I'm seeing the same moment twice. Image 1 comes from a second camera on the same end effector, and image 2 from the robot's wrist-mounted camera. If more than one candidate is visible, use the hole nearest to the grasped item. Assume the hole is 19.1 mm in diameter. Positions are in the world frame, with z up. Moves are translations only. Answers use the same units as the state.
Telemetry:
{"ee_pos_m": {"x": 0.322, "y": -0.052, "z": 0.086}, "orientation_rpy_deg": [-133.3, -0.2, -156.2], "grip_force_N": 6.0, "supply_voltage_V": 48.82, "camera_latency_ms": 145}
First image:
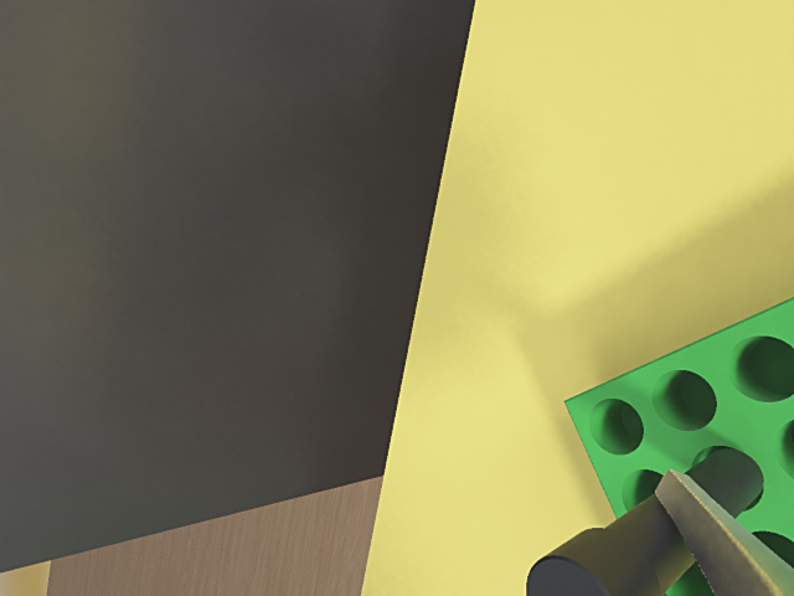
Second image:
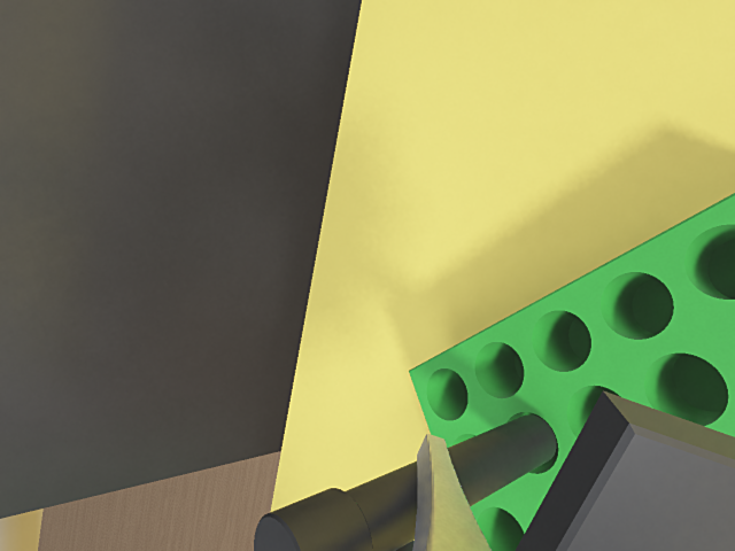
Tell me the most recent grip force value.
6.0 N

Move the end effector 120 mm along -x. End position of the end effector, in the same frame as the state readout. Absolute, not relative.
{"x": 0.202, "y": -0.052, "z": 0.086}
